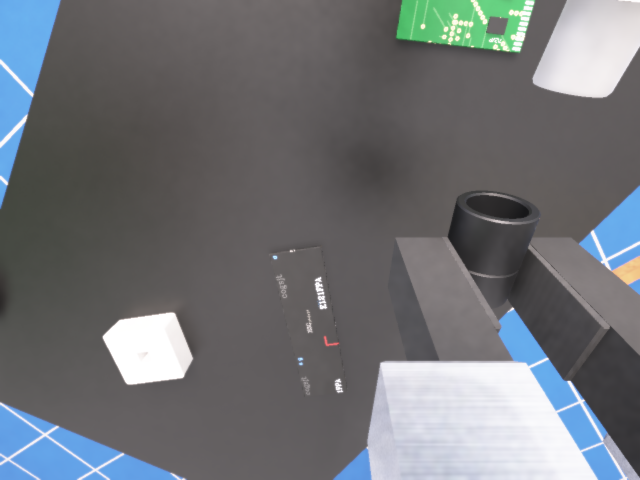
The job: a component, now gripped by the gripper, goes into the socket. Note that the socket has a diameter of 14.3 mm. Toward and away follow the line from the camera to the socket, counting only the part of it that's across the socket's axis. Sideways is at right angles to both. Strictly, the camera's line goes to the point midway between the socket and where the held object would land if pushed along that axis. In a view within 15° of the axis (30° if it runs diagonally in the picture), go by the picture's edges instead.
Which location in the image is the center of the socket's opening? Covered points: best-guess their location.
(497, 204)
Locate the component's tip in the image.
(568, 88)
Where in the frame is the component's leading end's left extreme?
(533, 81)
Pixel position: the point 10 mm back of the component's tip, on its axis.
(599, 28)
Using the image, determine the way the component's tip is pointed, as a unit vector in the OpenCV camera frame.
[-0.07, 0.78, 0.62]
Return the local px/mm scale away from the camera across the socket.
1.6
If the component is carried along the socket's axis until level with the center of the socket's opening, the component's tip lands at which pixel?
(524, 208)
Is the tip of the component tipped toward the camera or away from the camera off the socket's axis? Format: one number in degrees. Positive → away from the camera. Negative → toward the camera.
4
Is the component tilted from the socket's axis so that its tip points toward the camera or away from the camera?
away
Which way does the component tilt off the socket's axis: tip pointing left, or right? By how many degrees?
7 deg left
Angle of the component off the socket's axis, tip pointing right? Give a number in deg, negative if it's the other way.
-7
